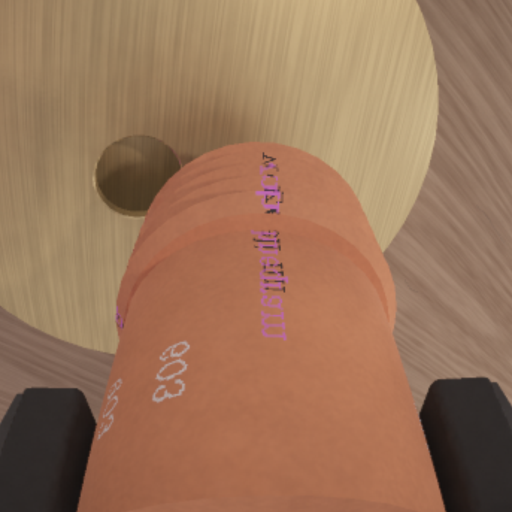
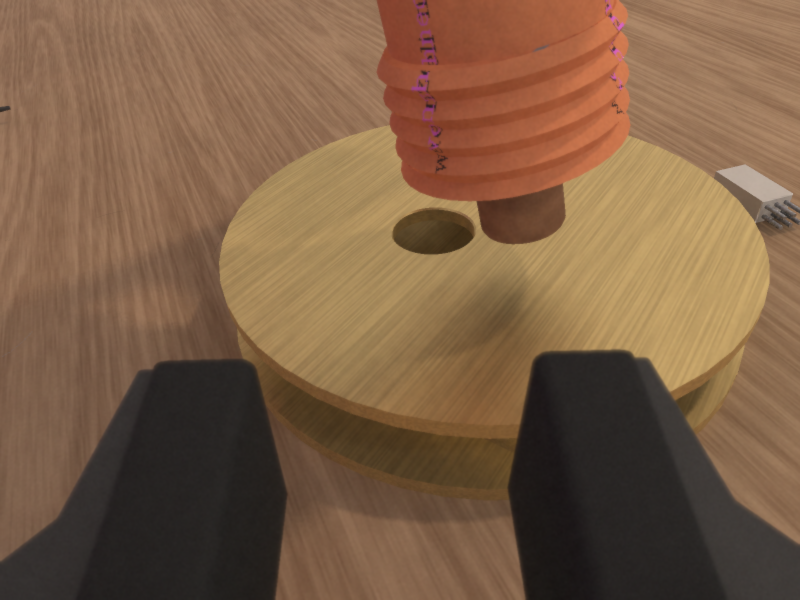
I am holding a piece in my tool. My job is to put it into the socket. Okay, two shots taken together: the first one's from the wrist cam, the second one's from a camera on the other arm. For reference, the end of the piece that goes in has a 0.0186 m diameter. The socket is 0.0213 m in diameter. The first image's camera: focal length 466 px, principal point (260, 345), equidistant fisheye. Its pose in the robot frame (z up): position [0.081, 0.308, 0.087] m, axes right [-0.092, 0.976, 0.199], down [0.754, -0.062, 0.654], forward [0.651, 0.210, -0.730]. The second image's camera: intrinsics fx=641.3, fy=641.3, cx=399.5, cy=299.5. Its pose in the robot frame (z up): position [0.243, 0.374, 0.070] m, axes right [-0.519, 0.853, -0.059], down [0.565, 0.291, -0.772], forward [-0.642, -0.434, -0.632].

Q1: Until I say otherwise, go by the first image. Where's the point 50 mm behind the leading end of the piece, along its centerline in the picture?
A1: (256, 379)
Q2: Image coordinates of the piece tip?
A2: (253, 217)
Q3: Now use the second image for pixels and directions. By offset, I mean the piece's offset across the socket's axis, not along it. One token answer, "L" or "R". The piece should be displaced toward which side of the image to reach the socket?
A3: L
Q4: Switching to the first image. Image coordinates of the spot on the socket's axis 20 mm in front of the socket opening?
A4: (135, 212)
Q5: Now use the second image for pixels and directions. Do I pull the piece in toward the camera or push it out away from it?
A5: Push it out away from the camera, 16 mm.
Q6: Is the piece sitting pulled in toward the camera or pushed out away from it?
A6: Pulled in toward the camera, 16 mm.
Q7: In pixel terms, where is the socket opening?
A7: (433, 229)
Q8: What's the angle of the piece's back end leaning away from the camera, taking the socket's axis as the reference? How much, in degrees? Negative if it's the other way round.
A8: +2
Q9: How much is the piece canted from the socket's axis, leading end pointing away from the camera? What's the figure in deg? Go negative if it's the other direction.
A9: -2
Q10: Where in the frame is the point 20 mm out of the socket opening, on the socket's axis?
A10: (431, 159)
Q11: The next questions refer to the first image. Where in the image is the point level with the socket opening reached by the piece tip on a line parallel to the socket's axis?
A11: (243, 196)
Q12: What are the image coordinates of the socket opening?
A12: (138, 178)
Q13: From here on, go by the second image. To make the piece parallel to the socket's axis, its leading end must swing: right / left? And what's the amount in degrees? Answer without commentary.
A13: Left, 10 degrees
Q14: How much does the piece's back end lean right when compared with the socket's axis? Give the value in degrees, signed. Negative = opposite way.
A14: -10
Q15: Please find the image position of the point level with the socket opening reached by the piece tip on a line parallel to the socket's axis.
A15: (519, 268)
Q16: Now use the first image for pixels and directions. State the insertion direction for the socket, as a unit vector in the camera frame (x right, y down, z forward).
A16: [-0.20, -0.65, 0.73]
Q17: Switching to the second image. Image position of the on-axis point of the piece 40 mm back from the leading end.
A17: (498, 39)
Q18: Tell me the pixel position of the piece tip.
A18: (523, 222)
